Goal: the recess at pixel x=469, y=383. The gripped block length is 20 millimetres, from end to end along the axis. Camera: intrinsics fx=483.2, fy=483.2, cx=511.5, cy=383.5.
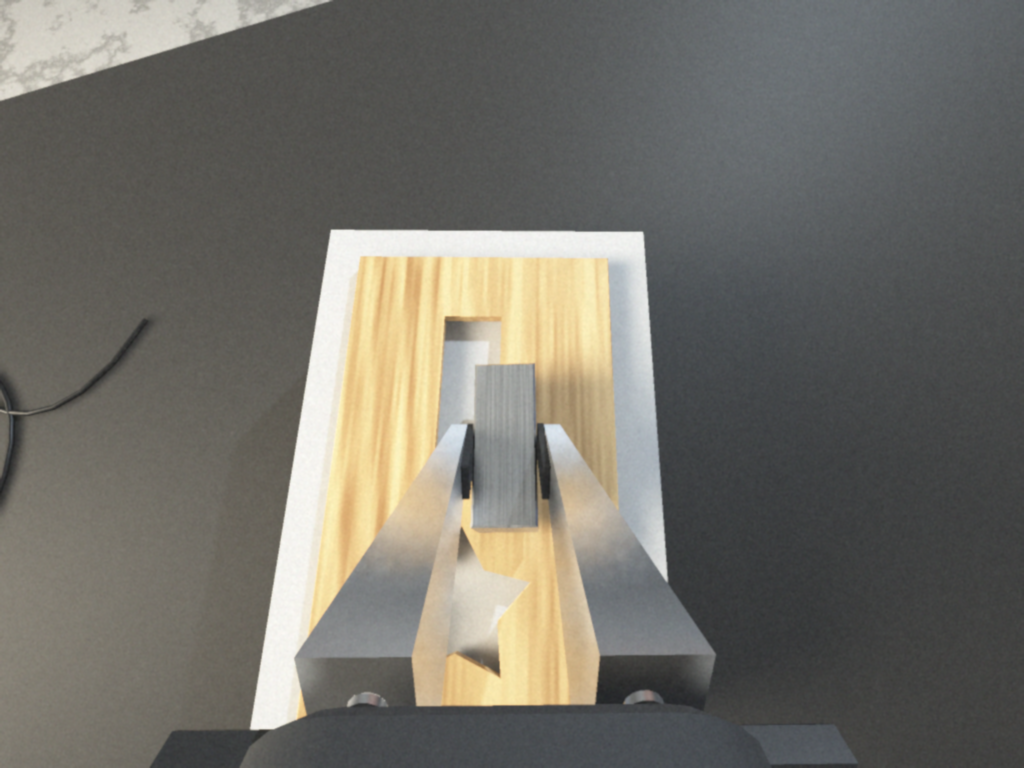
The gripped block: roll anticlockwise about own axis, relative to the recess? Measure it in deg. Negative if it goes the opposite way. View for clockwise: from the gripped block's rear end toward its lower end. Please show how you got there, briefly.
Across its lower end, its midline runs from (482, 455) to (534, 454)
Matched to the recess, that would run from (482, 454) to (534, 455)
So it's rolled about 2° anticlockwise
Answer: 2
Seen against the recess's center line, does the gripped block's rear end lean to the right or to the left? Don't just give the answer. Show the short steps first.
Lower end at (508, 454)
20 mm back along its center line: (504, 440)
If it were straight, that would be at (506, 443)
The difference has a component of 2.3 px to the left
At about 3.25 px/mm, that's 2.3 / 3.25 = 0.7 mm
Its rear end leans asin(0.7 / 20) = 2° that way, so its lower end points to the right
Answer: Left
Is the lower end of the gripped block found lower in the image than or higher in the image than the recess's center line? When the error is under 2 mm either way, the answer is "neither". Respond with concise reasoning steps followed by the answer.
Lower end at (508, 454), recess at (469, 383)
Gap along the axis ≈ 3.3 mm
Pushed straight in, it lands at (508, 456)
Its miss has a component of 73.5 px toward the bottom of the picture
Scale that way ≈ 2.69 px/mm
Offset = 73.5 / 2.69 = 27.3 mm
Answer: Lower
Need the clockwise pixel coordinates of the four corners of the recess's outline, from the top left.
(444, 316), (501, 316), (496, 456), (434, 455)
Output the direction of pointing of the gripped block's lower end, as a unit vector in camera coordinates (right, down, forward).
[0.06, 0.36, 0.93]
